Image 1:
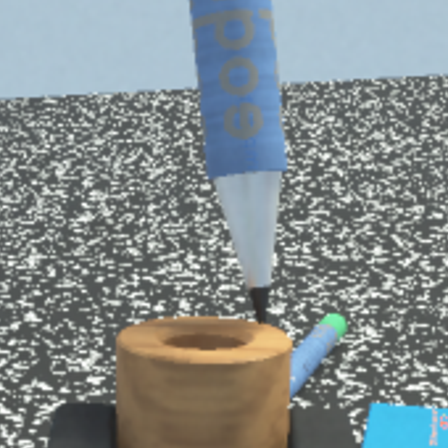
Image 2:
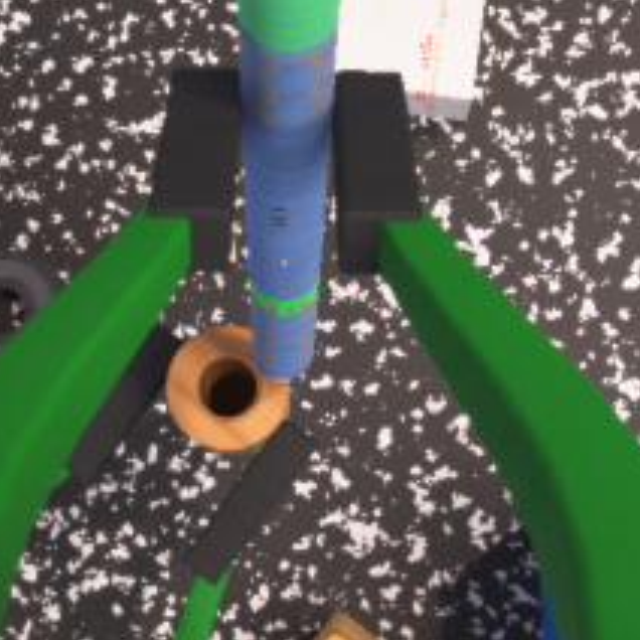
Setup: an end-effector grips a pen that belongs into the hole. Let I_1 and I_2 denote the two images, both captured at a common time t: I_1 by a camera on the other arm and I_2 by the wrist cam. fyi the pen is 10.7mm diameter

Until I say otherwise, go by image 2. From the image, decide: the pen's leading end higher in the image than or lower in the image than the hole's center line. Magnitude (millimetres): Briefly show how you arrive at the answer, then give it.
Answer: Leading end at (282, 383), hole at (227, 387)
Gap along the axis ≈ 0.3 mm
Pushed straight in, it lands at (282, 383)
Its miss has a component of 3.3 px up in the image
Scale that way ≈ 5.42 px/mm
Offset = 3.3 / 5.42 = 0.6 mm
Answer: higher, 0.6 mm

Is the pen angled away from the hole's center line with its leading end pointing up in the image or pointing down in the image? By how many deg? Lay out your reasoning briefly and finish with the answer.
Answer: Leading end at (282, 383)
50 mm back along its center line: (284, 286)
If it were straight, that would be at (279, 361)
The difference has a component of 75.9 px up in the image
At about 6.54 px/mm, that's 75.9 / 6.54 = 11.6 mm
Its rear end leans asin(11.6 / 50) = 13° that way, so its leading end points down in the image
Answer: down, 13 deg

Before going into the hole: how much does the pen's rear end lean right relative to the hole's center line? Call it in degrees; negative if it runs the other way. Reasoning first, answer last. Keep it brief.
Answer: Leading end at (282, 383)
50 mm back along its center line: (284, 286)
If it were straight, that would be at (279, 361)
The difference has a component of 4.6 px right
At about 6.54 px/mm, that's 4.6 / 6.54 = 0.7 mm
Its rear end leans asin(0.7 / 50) = 1° that way, so its leading end points left
Answer: 1
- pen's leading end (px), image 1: (262, 323)
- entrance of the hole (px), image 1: (204, 336)
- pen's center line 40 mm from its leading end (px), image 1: (232, 17)
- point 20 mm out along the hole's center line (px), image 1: (207, 181)
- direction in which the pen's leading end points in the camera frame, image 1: [0.11, 0.98, 0.16]
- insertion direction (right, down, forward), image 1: [-0.02, 0.93, 0.35]
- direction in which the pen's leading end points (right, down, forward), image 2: [0.01, 0.44, 0.90]
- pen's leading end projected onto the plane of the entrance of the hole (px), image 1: (262, 325)

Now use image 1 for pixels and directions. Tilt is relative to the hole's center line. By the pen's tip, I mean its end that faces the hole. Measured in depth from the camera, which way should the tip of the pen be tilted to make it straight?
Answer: Away from the camera

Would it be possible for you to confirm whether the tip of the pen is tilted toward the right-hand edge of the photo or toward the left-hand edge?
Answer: It is tilted toward the right-hand edge.

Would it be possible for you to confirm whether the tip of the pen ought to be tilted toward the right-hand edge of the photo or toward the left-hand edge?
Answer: It ought to be tilted toward the left-hand edge.
